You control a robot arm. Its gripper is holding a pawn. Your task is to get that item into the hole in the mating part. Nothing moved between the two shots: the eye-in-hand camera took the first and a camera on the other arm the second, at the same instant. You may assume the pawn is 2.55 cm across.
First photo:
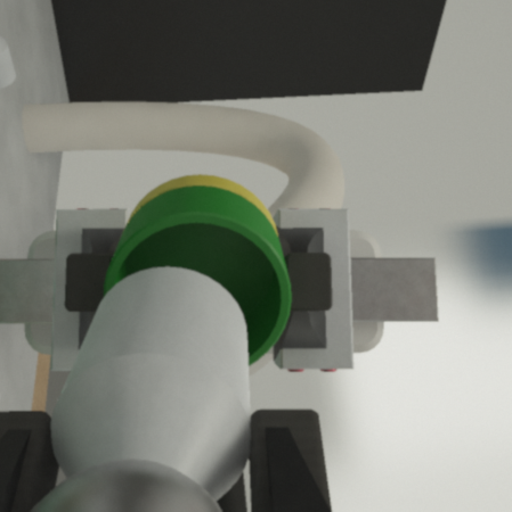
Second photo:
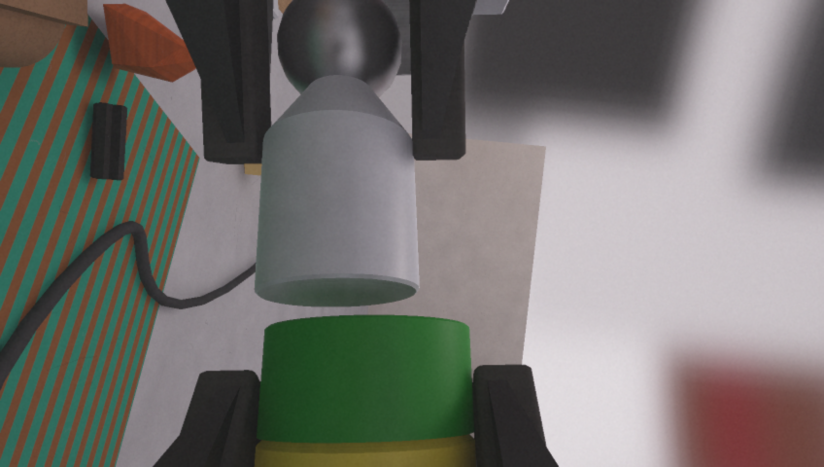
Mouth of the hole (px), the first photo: (197, 301)
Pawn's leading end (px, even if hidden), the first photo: (170, 335)
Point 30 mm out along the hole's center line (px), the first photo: (190, 412)
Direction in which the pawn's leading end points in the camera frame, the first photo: [0.01, -0.35, 0.94]
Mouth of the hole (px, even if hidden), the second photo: (369, 328)
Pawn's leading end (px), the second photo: (338, 294)
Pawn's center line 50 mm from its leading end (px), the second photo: (340, 30)
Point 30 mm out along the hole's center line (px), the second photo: (370, 159)
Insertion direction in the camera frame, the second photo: [0.02, 0.95, -0.32]
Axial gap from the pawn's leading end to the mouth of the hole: 5 mm
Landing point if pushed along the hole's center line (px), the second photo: (337, 326)
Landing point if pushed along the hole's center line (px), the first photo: (172, 320)
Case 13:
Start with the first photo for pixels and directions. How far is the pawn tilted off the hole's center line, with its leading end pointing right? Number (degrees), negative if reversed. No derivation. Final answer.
1.3
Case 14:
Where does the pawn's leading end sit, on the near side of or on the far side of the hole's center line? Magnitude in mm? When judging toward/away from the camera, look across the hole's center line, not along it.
Far side, 4 mm
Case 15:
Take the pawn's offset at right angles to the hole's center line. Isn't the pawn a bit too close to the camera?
No
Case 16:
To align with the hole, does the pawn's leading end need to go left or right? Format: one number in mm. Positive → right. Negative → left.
4
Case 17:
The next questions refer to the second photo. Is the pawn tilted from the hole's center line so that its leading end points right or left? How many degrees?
Right, 1.3°
